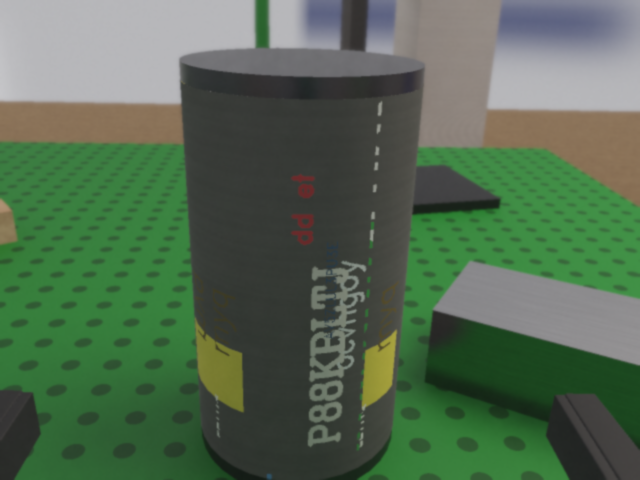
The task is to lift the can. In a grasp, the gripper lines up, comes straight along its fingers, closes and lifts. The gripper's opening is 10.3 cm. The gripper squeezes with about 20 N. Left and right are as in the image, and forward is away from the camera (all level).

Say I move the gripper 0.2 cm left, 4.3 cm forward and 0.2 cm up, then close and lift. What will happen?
A finger catches its edge, and pushes it aside.

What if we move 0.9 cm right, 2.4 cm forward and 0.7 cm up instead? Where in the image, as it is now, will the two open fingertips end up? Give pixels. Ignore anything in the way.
(115, 321) and (555, 326)

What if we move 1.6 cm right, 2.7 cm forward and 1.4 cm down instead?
(158, 386) and (565, 389)

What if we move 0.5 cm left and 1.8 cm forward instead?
(50, 360) and (501, 364)

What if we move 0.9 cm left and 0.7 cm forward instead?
(9, 388) and (494, 391)

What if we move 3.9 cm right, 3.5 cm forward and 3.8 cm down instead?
(255, 444) and (620, 445)

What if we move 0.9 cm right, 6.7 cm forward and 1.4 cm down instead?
(165, 309) and (493, 312)
